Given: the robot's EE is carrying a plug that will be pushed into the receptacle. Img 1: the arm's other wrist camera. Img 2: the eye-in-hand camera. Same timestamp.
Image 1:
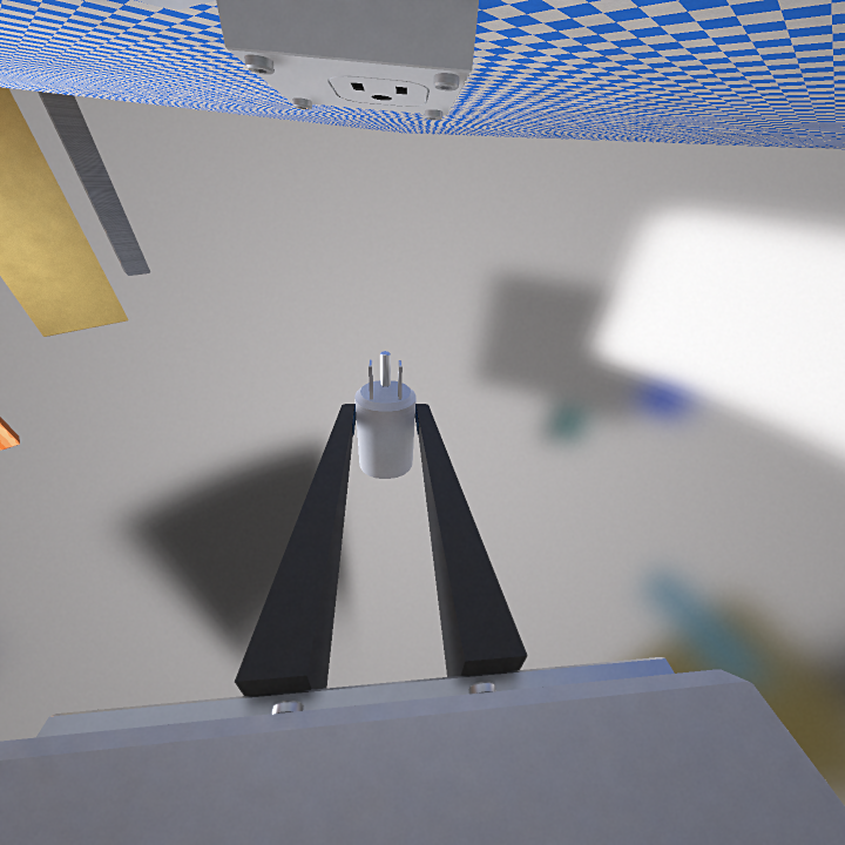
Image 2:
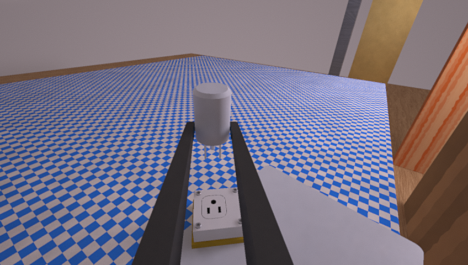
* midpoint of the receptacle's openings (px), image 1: (380, 93)
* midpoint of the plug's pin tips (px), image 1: (385, 357)
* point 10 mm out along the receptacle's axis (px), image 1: (381, 136)
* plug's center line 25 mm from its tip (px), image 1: (385, 406)
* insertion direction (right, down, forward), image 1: [0.05, -0.83, -0.56]
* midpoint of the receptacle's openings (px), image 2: (213, 206)
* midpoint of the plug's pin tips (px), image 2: (212, 152)
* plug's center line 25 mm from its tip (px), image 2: (212, 130)
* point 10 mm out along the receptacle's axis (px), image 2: (213, 200)
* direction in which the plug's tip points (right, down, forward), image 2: [-0.05, 0.83, 0.56]
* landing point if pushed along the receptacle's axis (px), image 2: (213, 209)
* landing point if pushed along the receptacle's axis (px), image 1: (383, 90)
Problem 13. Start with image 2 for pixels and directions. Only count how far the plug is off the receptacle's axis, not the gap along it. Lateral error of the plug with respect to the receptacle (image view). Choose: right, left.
Left
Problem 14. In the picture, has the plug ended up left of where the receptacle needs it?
Yes
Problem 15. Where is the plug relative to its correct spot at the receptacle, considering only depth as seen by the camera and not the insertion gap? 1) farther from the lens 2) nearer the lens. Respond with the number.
2
